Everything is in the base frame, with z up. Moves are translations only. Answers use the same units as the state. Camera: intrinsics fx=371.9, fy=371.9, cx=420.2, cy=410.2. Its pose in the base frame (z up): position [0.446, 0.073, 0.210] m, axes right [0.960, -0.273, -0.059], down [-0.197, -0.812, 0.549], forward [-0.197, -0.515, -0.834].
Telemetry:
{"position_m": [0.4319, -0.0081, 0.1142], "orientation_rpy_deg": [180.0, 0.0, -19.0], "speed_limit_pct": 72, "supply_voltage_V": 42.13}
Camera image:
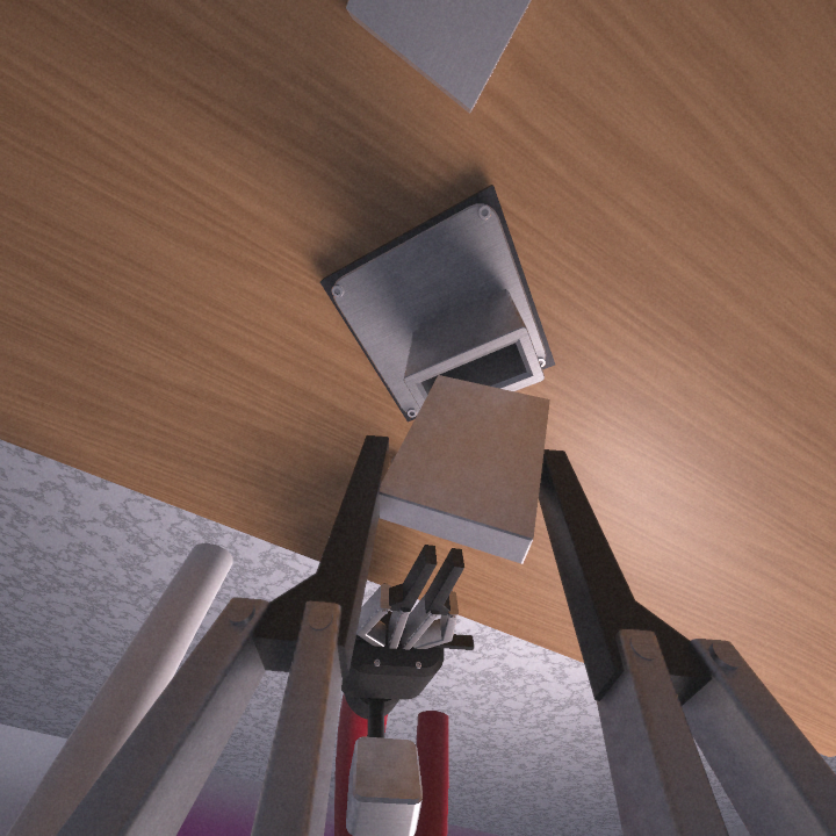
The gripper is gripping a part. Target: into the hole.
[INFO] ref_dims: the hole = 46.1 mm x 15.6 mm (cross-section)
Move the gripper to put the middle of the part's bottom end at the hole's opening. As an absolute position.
[0.4261, -0.0101, 0.0914]

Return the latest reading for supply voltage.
42.13 V

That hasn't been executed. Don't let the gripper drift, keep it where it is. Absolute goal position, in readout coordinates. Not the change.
[0.4319, -0.0081, 0.1142]
